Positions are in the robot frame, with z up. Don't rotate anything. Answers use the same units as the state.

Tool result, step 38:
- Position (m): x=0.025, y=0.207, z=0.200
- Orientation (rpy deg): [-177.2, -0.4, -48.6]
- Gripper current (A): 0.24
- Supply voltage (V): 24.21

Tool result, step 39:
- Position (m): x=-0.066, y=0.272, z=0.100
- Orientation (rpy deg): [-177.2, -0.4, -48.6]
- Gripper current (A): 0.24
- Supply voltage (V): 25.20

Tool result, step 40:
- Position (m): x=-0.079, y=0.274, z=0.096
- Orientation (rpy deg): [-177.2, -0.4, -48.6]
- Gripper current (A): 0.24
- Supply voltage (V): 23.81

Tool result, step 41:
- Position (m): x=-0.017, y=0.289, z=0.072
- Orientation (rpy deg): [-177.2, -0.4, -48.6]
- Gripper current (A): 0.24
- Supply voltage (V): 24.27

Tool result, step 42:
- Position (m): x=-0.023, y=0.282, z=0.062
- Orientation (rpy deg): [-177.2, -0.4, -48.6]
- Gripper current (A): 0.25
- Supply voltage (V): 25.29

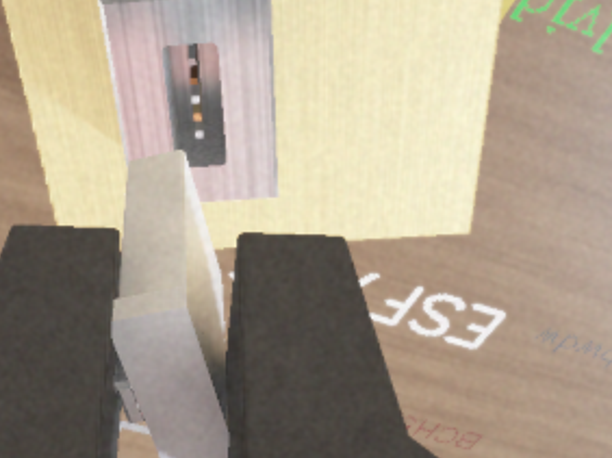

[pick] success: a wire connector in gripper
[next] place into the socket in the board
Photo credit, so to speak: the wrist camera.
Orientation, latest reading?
[-177.2, -0.4, -48.6]
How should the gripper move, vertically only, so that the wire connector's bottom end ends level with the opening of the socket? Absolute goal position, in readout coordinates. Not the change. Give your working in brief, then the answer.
Now at x=-0.023, y=0.282, z=0.062
Move by x=0.000, y=0.000, z=-0.016
x: -0.023 + 0.000 = -0.023
y: 0.282 + 0.000 = 0.282
z: 0.062 - 0.016 = 0.046
Final answer: x=-0.023, y=0.282, z=0.046
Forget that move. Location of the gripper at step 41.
x=-0.017, y=0.289, z=0.072
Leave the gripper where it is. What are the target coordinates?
x=-0.023, y=0.282, z=0.062
